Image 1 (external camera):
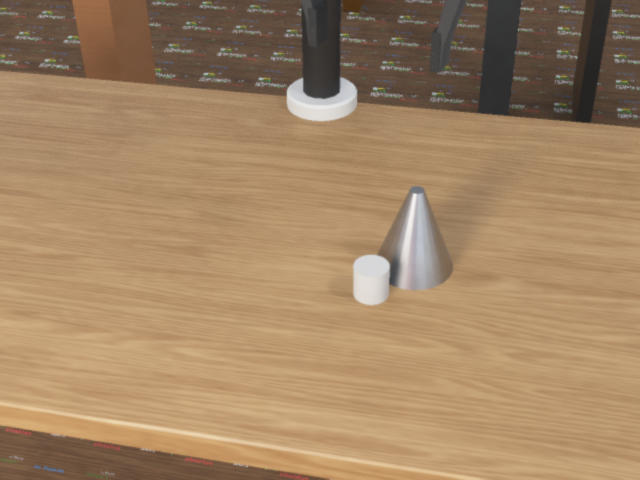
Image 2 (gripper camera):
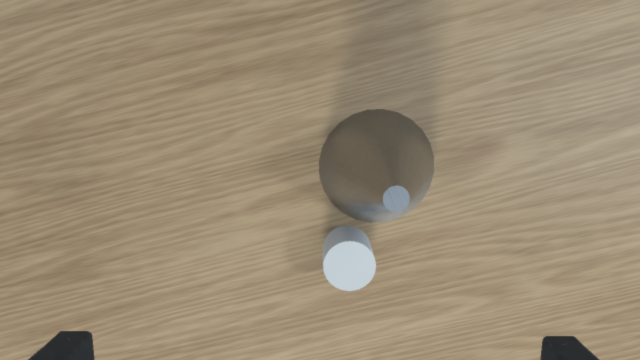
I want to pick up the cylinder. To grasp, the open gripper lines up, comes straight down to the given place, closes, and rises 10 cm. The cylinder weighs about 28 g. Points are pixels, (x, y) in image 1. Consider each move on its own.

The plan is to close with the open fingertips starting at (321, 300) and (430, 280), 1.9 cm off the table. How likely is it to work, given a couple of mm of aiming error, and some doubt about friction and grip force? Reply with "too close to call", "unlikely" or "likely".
too close to call

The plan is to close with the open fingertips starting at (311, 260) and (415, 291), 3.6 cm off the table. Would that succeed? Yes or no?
No

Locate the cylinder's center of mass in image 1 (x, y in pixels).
(371, 279)

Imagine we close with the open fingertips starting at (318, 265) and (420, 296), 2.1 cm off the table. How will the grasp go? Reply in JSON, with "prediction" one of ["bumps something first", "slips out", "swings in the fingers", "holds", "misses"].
{"prediction": "holds"}

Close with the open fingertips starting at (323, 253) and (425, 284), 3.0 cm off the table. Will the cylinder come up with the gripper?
Yes.

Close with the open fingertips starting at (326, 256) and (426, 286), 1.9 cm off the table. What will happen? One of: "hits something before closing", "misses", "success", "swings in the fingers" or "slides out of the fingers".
success
